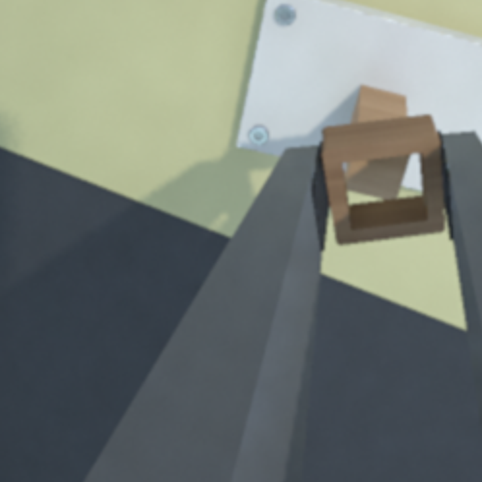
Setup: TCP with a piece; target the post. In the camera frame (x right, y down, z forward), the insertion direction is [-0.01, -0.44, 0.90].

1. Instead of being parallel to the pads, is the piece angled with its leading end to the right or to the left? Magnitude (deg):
left, 4°
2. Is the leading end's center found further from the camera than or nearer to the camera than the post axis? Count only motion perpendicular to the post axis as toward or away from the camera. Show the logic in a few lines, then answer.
Leading end at [382, 167], post at [376, 172]
Gap along the axis ≈ 11.0 mm
Pushed straight on, it lands at [382, 146]
Its miss has a component of 26.5 px nearer to the camera
Scale that way ≈ 4.05 px/mm
Offset = 26.5 / 4.05 = 6.5 mm
Answer: nearer
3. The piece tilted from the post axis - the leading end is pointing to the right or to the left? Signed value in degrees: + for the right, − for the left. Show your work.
Leading end at [382, 167]
10 mm back along its center line: [386, 193]
If it were straight, that would be at [382, 190]
The difference has a component of 4.1 px to the right
At about 5.09 px/mm, that's 4.1 / 5.09 = 0.8 mm
Its rear end leans asin(0.8 / 10) = 5° that way, so its leading end points to the left
Answer: -5
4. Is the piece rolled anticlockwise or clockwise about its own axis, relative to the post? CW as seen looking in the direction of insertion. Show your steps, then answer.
Across its leading end, its midline runs from [328, 174] to [435, 161]
Matched to the post, that would run from [329, 157] to [433, 178]
So it's rolled about 21° anticlockwise
Answer: anticlockwise
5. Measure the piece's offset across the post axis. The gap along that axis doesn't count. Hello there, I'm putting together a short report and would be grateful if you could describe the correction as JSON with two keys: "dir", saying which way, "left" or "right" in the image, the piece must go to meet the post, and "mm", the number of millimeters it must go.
{"dir": "left", "mm": 1.1}
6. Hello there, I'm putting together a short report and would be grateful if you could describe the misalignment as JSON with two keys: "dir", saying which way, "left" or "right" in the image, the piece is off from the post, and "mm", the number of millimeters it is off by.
{"dir": "right", "mm": 1.1}
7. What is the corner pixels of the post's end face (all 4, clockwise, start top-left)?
[356, 141], [411, 154], [395, 202], [343, 189]
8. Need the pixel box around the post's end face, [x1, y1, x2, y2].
[343, 141, 411, 202]
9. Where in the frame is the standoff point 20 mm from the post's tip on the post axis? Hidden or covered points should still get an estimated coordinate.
[376, 216]
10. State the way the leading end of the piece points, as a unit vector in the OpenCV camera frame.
[-0.09, -0.50, 0.86]
